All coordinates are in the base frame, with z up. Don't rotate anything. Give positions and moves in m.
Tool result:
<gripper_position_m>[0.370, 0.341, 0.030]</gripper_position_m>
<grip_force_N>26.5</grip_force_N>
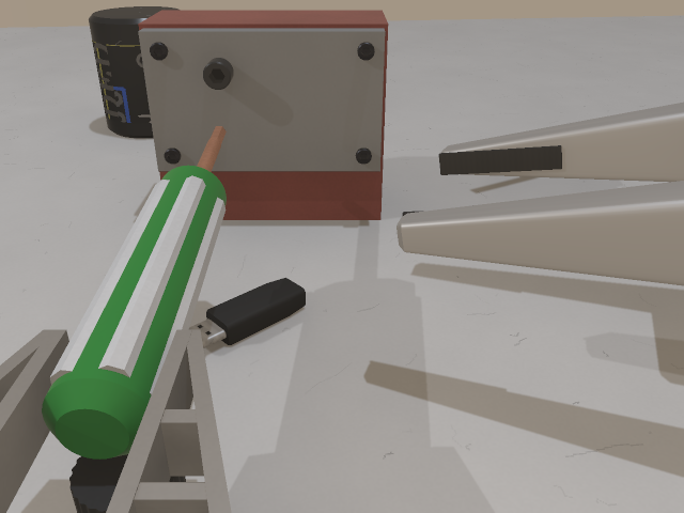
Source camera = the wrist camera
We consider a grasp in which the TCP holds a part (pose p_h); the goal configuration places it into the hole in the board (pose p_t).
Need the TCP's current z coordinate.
0.030 m
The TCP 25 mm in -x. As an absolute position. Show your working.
Now at [0.370, 0.341, 0.030]
Move by [-0.025, 0.000, 0.000]
x: 0.370 - 0.025 = 0.345
y: 0.341 + 0.000 = 0.341
z: 0.030 + 0.000 = 0.030
Answer: [0.345, 0.341, 0.030]
